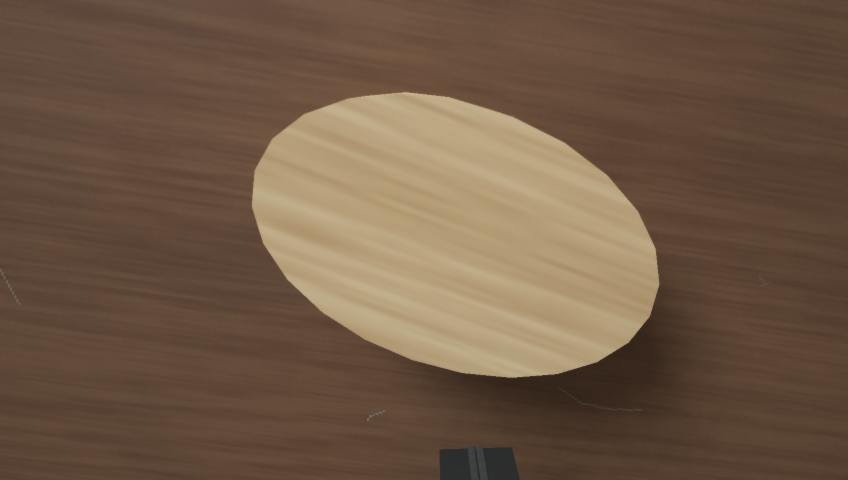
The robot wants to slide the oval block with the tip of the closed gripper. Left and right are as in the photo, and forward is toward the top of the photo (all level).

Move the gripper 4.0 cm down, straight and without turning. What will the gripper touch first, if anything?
The table

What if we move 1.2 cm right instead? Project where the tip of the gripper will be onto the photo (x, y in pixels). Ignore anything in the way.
(524, 470)
